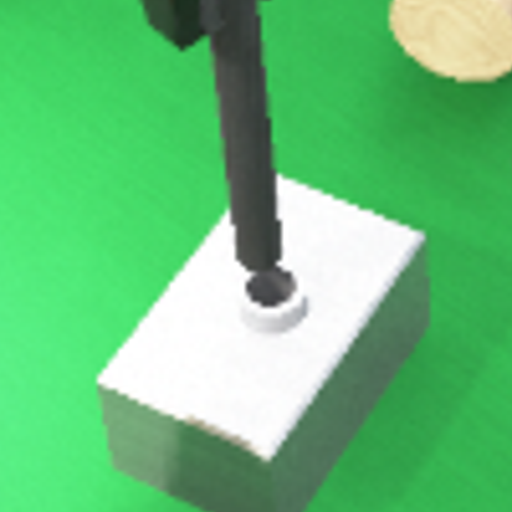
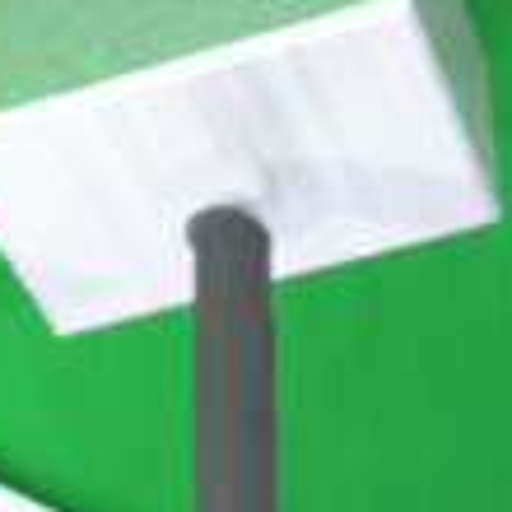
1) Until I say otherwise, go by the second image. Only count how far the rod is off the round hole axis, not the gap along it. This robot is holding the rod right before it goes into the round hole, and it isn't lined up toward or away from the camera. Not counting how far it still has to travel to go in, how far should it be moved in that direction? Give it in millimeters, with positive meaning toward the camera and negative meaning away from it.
-3 mm

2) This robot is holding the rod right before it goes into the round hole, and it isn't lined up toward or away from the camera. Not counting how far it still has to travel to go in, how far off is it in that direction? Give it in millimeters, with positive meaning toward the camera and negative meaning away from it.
+3 mm

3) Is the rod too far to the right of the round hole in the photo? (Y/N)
Y

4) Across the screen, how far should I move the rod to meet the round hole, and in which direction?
1 mm to the left

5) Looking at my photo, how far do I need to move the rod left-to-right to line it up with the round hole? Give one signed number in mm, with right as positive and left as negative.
-1 mm
